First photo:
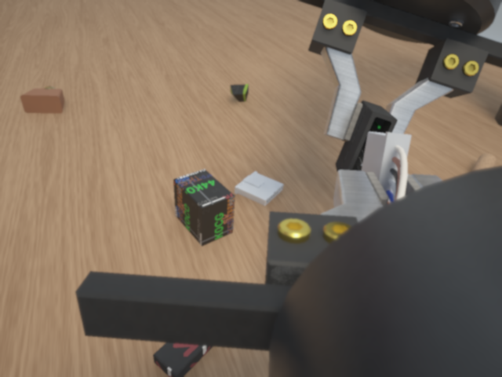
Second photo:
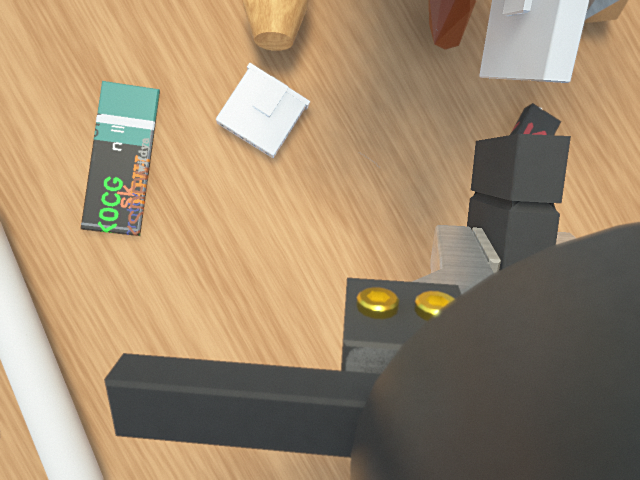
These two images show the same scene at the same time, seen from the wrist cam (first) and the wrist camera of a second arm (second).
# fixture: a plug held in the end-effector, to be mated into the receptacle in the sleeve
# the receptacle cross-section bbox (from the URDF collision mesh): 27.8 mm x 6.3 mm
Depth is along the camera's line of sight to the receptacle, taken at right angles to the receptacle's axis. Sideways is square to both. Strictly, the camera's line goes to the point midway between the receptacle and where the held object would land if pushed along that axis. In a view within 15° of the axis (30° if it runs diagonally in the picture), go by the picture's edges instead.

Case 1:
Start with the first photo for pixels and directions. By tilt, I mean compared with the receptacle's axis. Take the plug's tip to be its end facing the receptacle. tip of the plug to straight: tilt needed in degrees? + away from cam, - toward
-8°
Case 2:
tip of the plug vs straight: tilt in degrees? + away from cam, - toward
+8°
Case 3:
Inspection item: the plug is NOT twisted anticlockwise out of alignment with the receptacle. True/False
False
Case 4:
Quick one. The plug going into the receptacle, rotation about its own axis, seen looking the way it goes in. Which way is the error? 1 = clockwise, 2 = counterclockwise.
2
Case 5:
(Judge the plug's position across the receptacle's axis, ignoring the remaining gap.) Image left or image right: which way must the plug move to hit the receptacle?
Image right
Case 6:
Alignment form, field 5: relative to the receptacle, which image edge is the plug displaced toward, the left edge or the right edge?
Left edge
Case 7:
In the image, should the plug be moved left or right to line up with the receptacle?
Right
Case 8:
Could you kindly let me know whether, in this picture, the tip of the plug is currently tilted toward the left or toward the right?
The tip is tilted toward the left.
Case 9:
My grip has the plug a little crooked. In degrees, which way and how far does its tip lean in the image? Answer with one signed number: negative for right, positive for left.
7°
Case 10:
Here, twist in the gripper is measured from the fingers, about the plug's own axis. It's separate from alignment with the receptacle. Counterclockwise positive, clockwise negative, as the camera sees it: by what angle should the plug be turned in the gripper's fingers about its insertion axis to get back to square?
3°
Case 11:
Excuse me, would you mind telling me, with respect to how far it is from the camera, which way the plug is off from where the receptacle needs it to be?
Too far from the camera
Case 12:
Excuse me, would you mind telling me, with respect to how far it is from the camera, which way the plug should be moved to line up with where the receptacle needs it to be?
Nearer the camera
